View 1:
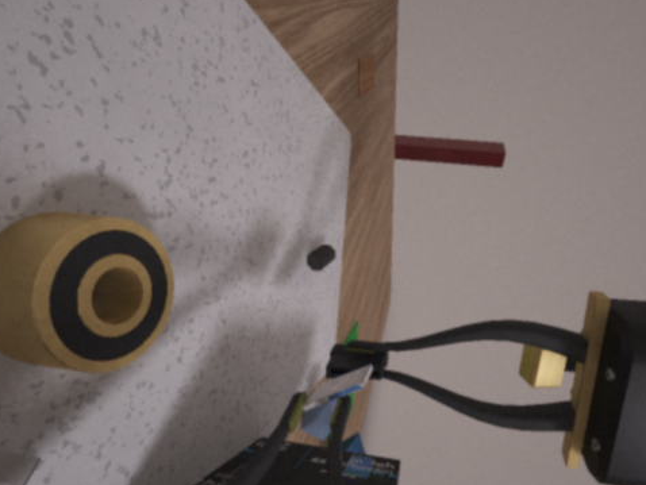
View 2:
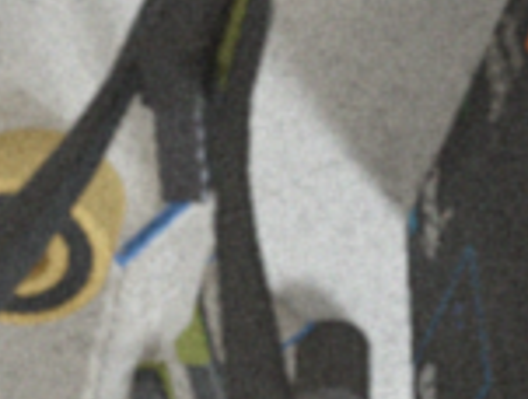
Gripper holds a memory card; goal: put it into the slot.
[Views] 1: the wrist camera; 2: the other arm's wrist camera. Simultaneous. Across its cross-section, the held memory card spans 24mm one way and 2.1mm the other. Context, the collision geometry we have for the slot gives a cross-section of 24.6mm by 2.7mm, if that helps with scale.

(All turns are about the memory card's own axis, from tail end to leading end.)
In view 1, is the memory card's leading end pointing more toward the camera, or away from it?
away
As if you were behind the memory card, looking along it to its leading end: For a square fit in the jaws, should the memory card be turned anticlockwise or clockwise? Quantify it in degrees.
clockwise, 23°
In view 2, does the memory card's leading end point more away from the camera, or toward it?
toward
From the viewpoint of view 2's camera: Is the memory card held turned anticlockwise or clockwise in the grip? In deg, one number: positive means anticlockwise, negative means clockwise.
-23
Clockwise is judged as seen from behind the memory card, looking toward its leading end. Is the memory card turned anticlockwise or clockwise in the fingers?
anticlockwise
